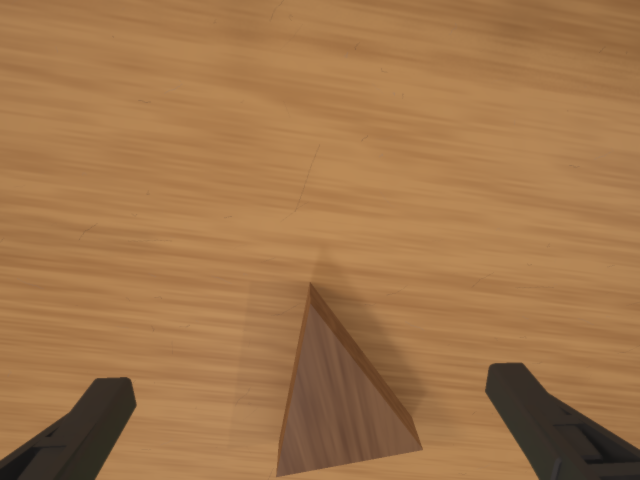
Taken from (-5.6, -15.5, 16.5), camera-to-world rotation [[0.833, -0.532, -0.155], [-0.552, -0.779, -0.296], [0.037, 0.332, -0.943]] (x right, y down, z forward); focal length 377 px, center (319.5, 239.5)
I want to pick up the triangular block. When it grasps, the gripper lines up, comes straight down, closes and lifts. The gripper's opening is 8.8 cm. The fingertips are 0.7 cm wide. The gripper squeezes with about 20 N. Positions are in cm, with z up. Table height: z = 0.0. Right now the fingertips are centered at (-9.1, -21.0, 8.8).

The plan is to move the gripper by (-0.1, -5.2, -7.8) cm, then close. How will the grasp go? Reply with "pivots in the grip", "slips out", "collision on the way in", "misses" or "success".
success

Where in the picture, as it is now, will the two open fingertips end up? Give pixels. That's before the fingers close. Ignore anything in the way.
(276, 349) and (456, 342)
